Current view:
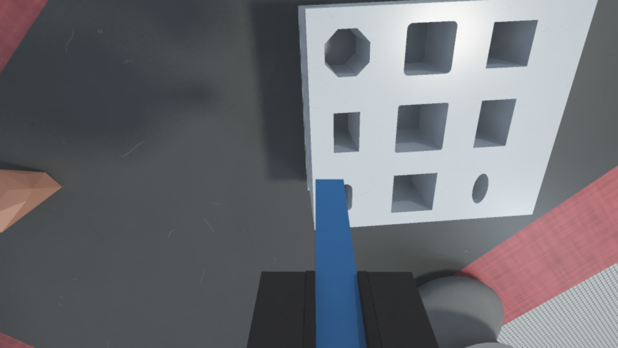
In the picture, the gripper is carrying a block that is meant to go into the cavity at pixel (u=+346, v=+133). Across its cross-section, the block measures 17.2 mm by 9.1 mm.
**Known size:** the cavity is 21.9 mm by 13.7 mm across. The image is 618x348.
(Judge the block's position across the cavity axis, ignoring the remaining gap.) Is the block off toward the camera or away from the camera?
toward the camera

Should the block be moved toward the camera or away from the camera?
away from the camera

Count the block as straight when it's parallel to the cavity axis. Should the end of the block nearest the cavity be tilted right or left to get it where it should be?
left

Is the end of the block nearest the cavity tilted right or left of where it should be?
right

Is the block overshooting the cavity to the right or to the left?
left

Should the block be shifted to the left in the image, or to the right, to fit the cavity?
It should be shifted to the right.

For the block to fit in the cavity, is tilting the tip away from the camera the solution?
Yes

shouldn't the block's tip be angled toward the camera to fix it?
no

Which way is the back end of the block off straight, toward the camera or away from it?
Away from the camera, by 3°.
